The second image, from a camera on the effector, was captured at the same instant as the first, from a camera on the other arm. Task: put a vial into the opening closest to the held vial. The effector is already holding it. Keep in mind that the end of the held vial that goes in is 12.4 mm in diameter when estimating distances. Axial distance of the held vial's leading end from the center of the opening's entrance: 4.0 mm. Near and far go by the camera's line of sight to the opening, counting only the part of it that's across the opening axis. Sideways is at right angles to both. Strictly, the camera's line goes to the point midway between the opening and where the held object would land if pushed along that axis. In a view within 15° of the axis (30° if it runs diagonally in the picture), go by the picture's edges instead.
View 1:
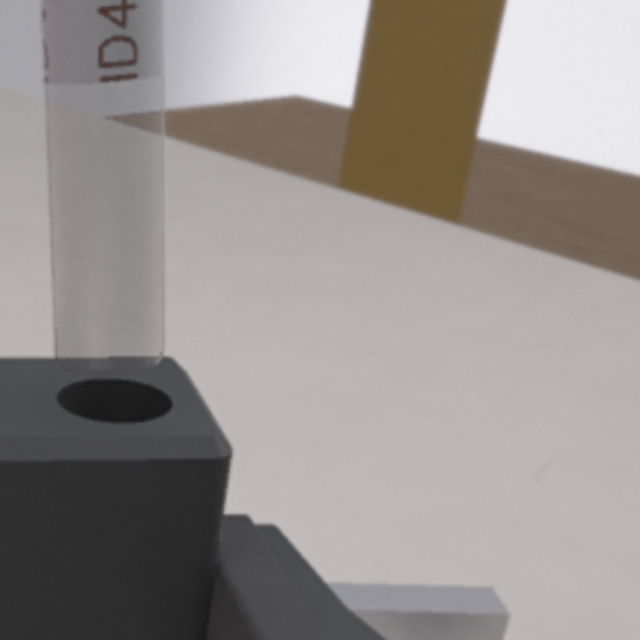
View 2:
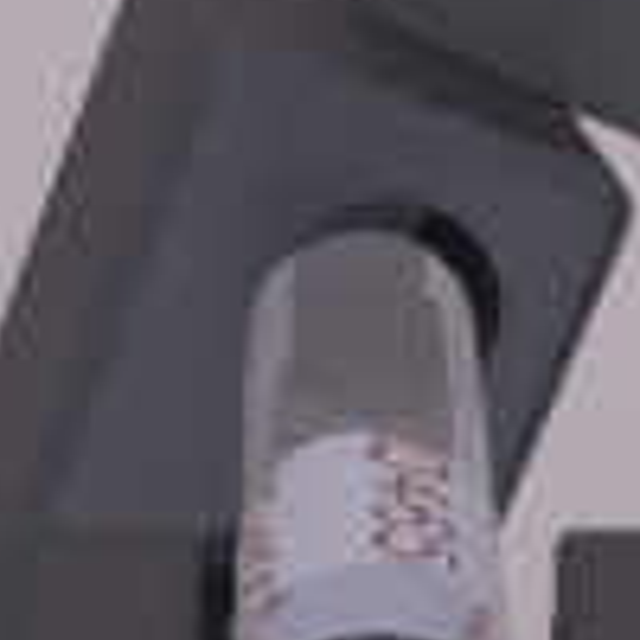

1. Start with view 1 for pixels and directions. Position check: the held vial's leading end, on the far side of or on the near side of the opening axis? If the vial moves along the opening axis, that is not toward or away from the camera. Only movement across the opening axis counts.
far side
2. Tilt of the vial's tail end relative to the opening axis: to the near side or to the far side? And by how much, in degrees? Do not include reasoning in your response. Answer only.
4° to the far side
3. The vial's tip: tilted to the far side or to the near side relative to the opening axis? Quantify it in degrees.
4° to the near side
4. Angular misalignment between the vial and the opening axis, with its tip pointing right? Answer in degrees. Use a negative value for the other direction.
6
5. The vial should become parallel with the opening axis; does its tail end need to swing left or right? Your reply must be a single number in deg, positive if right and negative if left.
6
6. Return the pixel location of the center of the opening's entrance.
(114, 400)
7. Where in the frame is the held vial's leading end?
(109, 361)
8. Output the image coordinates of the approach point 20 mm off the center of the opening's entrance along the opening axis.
(129, 225)
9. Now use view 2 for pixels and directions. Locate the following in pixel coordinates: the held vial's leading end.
(361, 332)
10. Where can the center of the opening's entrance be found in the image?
(386, 312)
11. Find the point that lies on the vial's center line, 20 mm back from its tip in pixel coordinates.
(366, 469)
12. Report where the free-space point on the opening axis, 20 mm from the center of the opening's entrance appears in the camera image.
(438, 427)
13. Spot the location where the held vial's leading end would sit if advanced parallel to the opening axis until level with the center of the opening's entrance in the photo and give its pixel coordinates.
(352, 311)
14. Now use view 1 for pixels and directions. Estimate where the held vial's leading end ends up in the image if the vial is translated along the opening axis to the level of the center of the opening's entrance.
(106, 393)
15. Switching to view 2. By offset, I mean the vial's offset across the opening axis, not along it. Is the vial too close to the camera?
Yes.
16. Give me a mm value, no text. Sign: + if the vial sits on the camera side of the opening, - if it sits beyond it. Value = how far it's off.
0.9
